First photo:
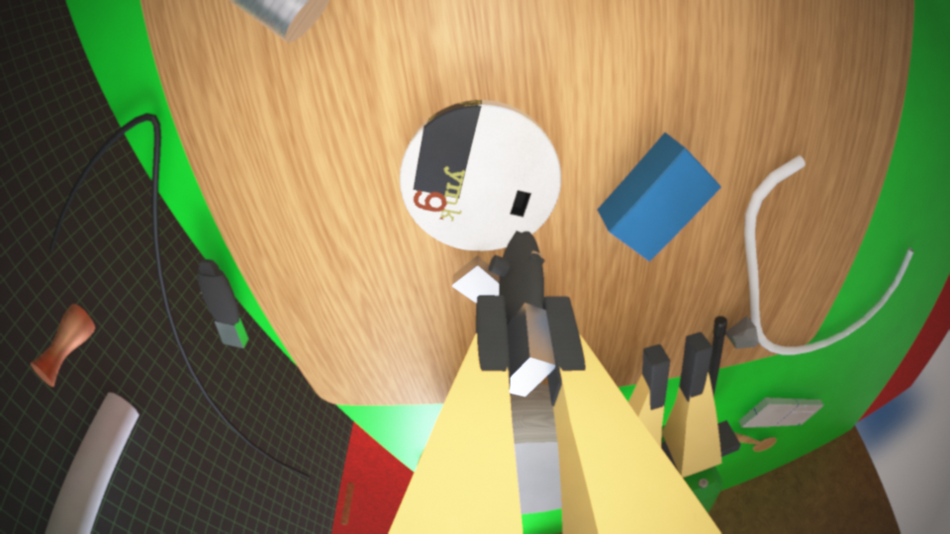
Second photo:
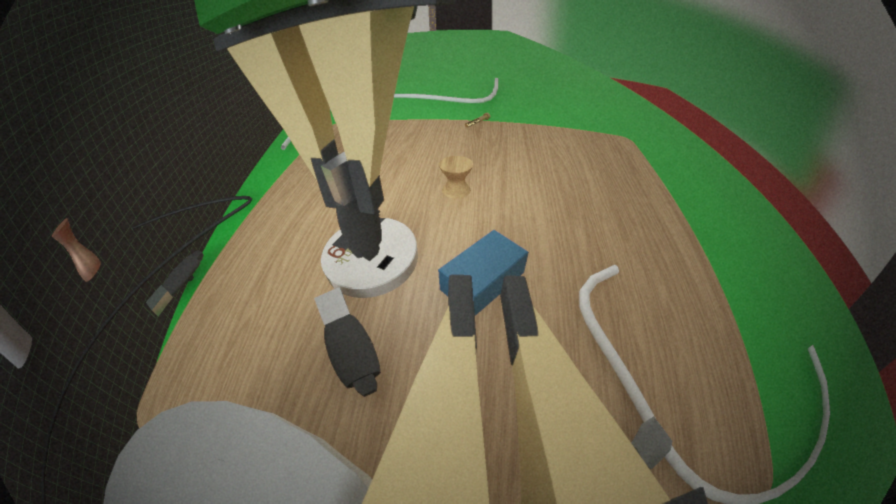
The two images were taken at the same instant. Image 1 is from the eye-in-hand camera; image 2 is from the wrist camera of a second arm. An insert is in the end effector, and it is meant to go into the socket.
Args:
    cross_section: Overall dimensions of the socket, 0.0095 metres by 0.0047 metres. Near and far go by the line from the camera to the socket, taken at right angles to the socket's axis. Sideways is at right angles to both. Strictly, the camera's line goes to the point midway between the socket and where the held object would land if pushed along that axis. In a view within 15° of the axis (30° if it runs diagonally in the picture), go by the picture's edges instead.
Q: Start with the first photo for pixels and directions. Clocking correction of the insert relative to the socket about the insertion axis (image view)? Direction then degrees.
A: CCW 12 deg
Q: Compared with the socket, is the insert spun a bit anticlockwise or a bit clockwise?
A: clockwise
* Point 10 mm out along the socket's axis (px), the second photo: (382, 249)
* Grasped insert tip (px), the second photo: (372, 256)
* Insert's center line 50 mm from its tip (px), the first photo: (525, 358)
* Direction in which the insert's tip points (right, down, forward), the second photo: [0.06, 0.67, 0.74]
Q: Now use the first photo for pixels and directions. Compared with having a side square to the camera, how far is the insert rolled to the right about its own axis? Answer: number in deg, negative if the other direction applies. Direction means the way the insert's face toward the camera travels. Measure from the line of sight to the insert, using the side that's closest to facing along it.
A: 33
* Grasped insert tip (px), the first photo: (515, 238)
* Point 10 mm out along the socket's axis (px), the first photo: (523, 217)
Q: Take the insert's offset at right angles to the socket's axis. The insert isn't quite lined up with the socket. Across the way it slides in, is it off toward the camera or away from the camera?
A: away
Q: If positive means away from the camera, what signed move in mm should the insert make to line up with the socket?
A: -6.4 mm
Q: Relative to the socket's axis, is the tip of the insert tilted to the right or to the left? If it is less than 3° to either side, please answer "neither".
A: neither
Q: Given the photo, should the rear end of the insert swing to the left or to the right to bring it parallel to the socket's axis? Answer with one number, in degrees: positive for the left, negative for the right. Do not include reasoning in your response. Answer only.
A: -2
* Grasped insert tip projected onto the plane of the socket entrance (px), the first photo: (513, 221)
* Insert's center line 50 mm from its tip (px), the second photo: (344, 171)
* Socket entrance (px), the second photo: (385, 262)
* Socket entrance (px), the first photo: (520, 203)
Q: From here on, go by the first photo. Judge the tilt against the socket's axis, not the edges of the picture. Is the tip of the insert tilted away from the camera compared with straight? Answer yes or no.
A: no
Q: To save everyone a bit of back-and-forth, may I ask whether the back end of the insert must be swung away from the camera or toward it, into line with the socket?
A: Toward
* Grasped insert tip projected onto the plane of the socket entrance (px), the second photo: (376, 271)
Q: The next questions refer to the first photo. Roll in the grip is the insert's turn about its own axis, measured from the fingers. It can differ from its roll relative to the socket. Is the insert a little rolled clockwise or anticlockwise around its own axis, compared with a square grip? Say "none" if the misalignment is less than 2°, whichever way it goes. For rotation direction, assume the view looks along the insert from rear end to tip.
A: Clockwise
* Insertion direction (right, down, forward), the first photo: [0.01, -0.60, 0.80]
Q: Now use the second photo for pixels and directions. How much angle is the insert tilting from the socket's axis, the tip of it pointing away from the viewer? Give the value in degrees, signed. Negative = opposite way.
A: 1
